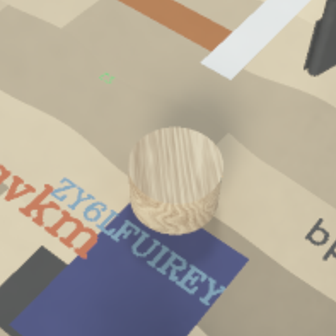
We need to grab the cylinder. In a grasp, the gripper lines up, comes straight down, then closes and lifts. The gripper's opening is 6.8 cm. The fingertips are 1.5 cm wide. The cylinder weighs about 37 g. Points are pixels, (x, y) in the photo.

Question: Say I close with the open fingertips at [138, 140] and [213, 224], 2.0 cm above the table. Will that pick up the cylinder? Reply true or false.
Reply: true
